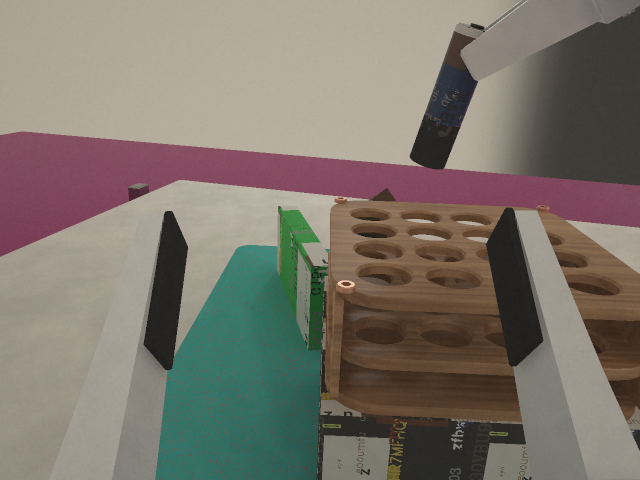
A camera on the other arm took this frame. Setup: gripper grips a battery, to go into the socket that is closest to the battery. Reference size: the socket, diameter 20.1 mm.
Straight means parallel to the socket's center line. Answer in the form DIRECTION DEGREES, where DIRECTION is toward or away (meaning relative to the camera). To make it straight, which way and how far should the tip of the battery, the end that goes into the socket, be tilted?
toward 6.2

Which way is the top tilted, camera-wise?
Toward the camera.

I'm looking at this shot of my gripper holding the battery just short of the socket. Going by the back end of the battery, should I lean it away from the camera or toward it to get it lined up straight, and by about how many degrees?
Away from the camera, 6.2°

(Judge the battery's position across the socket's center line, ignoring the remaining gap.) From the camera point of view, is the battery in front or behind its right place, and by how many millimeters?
Behind, 5 mm

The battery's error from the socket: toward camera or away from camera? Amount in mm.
Away from camera, 5 mm.

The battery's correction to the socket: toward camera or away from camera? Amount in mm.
Toward camera, 5 mm.

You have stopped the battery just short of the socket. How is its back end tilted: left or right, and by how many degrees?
Right, 13.7°

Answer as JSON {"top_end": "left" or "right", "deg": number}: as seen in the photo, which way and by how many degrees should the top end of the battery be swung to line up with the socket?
{"top_end": "left", "deg": 13.7}

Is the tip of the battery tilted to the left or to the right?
The tip is tilted to the left.
